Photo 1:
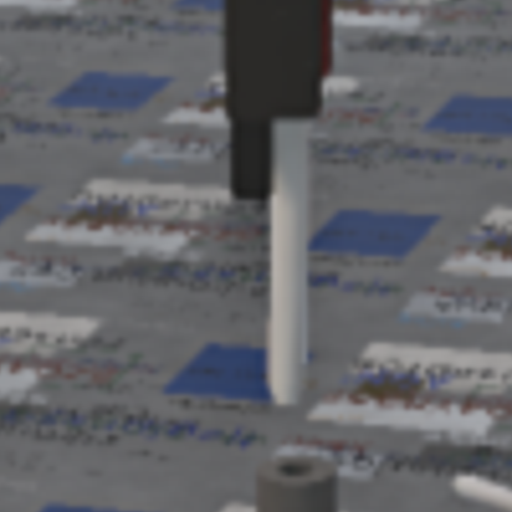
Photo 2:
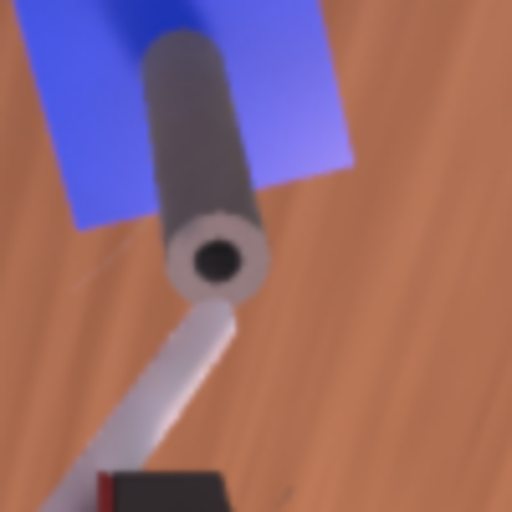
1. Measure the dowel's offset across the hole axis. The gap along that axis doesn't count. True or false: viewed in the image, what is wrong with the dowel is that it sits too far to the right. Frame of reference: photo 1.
False

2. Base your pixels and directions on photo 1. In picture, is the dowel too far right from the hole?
No

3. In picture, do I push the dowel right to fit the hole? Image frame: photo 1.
Yes

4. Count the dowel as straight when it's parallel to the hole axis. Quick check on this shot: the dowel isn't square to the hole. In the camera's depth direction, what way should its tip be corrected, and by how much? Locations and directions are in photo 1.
Away from the camera, 22°

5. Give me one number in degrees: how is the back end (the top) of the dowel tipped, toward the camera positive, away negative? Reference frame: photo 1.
-22°

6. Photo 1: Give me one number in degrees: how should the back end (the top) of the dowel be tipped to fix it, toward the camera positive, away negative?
+22°

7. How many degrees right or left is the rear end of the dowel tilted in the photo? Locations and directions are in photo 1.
2° right.
